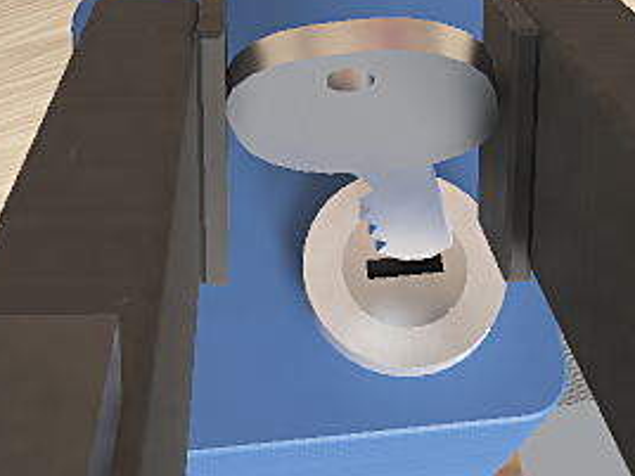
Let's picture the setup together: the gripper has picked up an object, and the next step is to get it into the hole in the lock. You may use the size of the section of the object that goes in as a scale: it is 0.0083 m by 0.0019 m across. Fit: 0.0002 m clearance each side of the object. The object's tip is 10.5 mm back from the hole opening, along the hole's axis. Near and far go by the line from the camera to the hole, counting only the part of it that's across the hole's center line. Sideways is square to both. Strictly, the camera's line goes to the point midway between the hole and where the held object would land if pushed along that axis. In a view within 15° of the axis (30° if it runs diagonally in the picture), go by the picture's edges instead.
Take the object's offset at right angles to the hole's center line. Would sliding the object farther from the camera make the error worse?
No
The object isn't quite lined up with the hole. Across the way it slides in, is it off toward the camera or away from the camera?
toward
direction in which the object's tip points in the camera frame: [0.23, 0.49, 0.84]
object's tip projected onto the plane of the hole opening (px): (406, 279)
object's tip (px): (415, 250)
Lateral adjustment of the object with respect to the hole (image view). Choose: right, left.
Left
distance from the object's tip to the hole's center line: 1.6 mm
